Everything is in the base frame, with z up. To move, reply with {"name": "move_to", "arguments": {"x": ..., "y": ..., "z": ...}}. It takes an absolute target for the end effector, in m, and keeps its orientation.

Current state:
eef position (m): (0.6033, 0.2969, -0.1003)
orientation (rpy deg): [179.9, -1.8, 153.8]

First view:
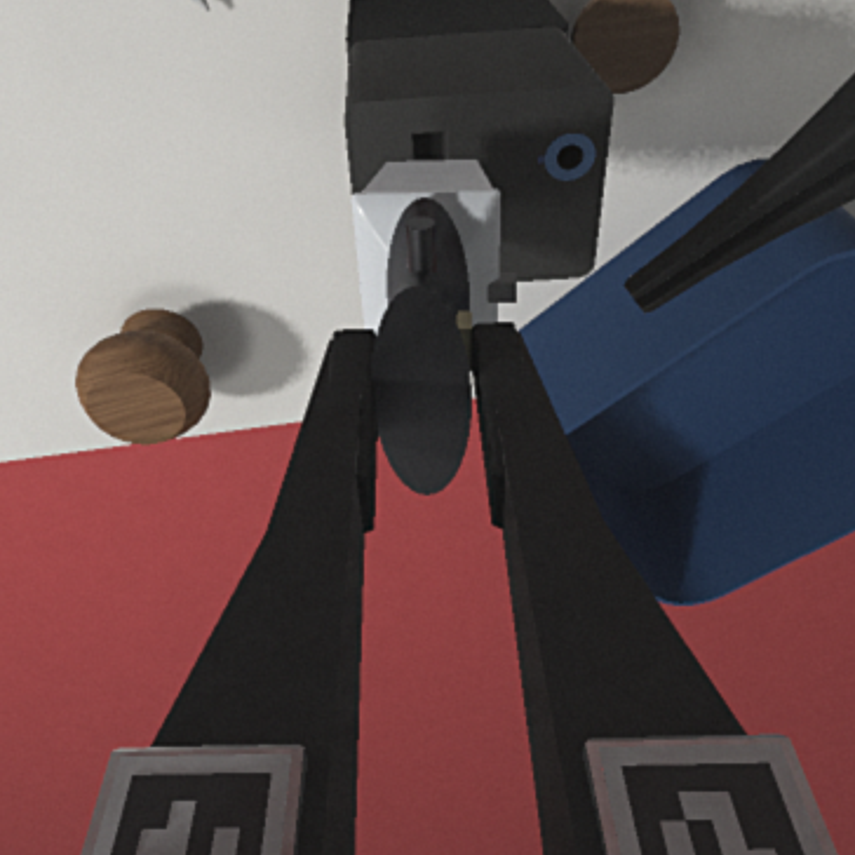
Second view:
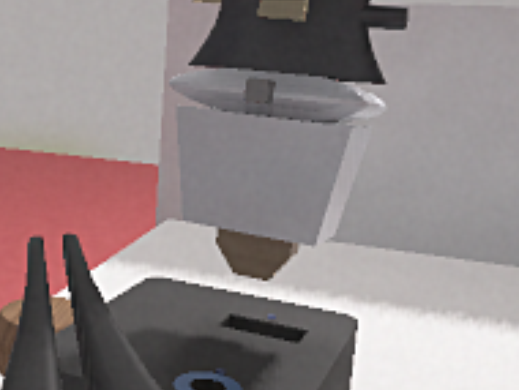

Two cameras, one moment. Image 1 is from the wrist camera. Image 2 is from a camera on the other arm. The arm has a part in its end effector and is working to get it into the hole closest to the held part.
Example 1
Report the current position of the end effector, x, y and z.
(0.6033, 0.2969, -0.1003)

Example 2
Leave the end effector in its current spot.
{"name": "move_to", "arguments": {"x": 0.6033, "y": 0.2969, "z": -0.1003}}
